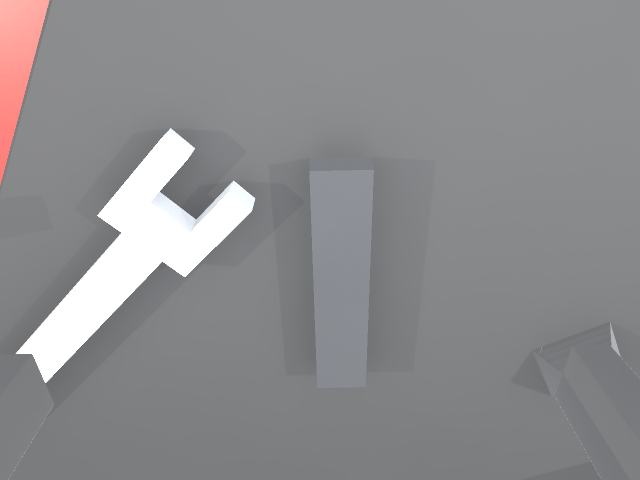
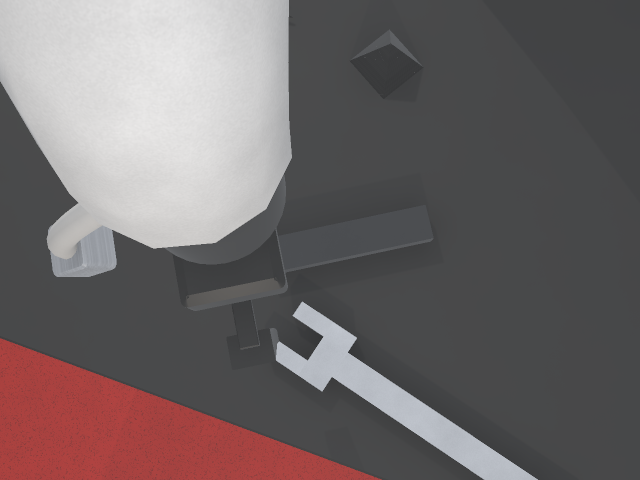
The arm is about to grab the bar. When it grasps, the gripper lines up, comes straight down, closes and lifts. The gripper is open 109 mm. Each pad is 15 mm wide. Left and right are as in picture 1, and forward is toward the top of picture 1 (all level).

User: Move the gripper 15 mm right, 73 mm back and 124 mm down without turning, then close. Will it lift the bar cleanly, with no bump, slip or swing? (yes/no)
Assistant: no
